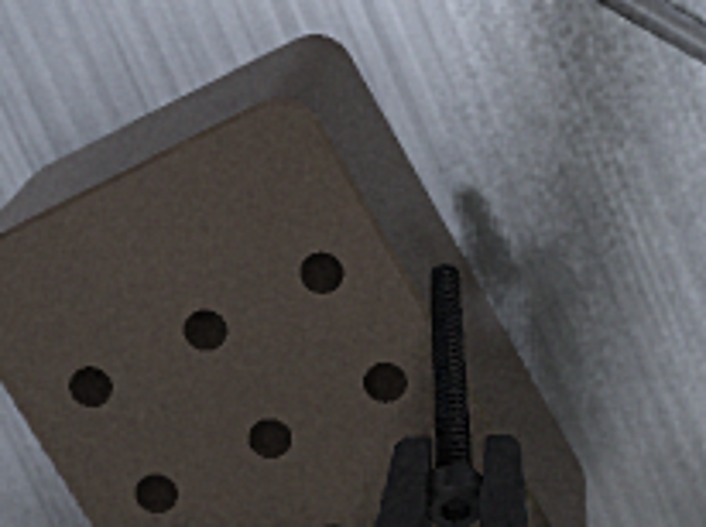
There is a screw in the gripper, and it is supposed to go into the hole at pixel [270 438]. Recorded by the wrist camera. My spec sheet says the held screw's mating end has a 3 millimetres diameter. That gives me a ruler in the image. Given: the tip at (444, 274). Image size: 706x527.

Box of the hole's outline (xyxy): [248, 418, 291, 458]
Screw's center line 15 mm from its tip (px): (450, 395)
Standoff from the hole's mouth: 3.2 mm
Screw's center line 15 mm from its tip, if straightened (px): (431, 363)
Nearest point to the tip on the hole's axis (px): (263, 459)
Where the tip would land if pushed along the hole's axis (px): (447, 258)
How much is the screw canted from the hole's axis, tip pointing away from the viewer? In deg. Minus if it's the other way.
-10.6
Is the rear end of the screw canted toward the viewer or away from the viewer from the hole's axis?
Away
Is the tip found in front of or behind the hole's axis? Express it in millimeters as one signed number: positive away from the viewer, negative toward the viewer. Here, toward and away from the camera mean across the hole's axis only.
-23.2
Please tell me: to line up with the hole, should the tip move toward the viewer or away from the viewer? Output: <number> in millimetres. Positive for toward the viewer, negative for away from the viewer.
-23.2
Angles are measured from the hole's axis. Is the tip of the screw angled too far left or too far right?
Too far left
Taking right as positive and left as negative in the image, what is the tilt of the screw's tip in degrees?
-8.8°
